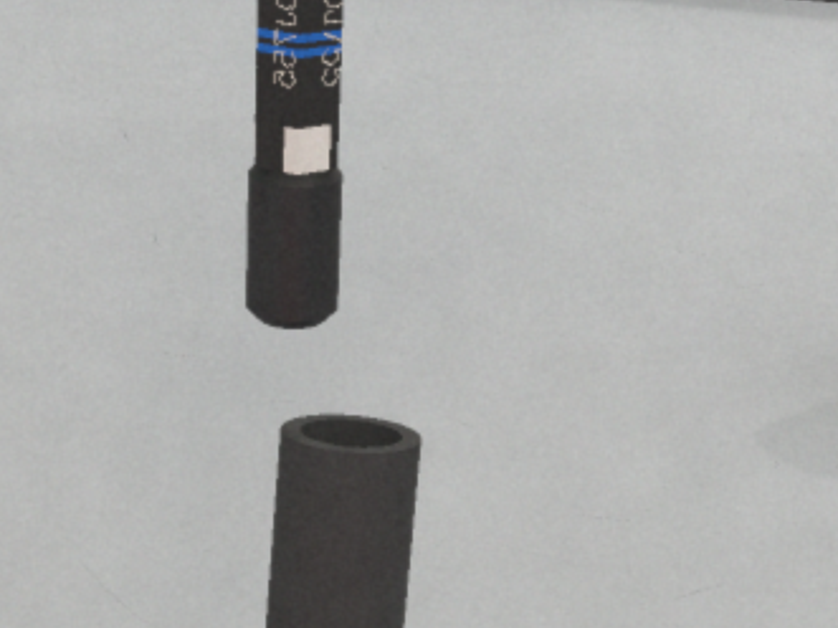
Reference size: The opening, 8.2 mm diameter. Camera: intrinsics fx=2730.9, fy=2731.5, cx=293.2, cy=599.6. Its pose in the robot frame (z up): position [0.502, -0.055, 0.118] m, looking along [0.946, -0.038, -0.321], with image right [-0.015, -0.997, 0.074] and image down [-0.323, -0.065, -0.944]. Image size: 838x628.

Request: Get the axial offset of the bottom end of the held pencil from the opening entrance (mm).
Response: 9 mm
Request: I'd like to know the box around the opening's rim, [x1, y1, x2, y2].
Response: [300, 419, 402, 447]
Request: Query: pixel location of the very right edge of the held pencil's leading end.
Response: [324, 318]
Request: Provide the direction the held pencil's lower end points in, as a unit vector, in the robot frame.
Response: [0.12, -0.05, -0.99]
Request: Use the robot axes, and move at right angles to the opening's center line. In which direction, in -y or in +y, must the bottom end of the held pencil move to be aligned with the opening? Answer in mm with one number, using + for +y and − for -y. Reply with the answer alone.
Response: -5
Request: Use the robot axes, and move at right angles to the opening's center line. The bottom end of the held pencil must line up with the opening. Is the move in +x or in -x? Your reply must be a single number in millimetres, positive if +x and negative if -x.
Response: -1
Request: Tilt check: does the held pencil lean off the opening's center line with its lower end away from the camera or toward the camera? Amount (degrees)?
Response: away, 7°
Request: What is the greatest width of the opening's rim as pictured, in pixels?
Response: 103 px
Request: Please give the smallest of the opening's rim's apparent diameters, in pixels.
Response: 27 px
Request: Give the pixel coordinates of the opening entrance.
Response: [351, 433]
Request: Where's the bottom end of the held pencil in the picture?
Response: [291, 317]
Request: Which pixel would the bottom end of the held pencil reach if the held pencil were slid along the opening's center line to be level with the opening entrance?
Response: [283, 426]
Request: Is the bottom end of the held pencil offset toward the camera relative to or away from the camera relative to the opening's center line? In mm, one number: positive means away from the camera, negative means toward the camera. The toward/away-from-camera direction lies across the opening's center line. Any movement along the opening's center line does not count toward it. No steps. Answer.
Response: 0
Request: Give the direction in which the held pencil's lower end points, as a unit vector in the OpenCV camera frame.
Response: [-0.03, 0.90, 0.44]
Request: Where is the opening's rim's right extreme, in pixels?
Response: [402, 437]
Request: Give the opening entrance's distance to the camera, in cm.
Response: 21.7 cm
